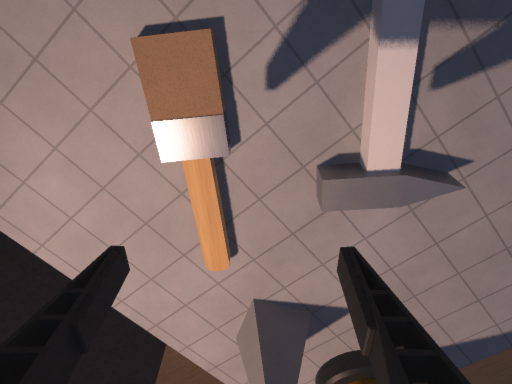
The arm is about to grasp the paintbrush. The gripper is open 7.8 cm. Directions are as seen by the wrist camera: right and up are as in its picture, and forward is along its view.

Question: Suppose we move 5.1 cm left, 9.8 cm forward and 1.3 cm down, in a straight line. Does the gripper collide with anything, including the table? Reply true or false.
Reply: false

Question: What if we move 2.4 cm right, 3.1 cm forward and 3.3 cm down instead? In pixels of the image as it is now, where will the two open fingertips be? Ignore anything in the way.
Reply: (204, 316) and (372, 317)

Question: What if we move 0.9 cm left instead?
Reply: (103, 257) and (313, 258)
